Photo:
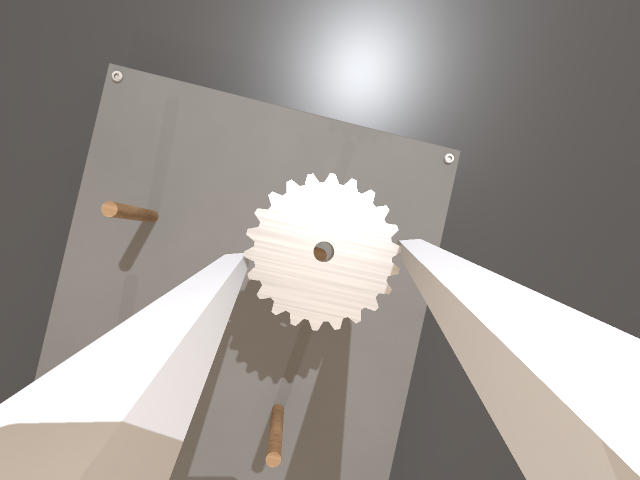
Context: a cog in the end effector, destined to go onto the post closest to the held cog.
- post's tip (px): [319, 255]
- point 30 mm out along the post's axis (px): [326, 260]
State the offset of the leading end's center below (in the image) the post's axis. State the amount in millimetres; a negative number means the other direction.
-2.2
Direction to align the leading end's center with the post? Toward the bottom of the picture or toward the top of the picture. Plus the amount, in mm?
2.2 mm down
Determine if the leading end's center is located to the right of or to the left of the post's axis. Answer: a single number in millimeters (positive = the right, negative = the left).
-0.3
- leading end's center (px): [322, 251]
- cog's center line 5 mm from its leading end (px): [323, 251]
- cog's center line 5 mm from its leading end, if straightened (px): [323, 251]
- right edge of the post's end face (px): [326, 255]
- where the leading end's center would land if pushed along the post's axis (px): [318, 249]
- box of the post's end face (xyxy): [311, 248, 326, 263]
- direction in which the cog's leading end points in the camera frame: [-0.06, 0.01, 1.00]
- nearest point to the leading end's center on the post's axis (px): [322, 258]
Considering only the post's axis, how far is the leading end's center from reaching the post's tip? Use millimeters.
Hard to tell from nearly end-on: roughly 12 to 27 mm. A look from the side would help.
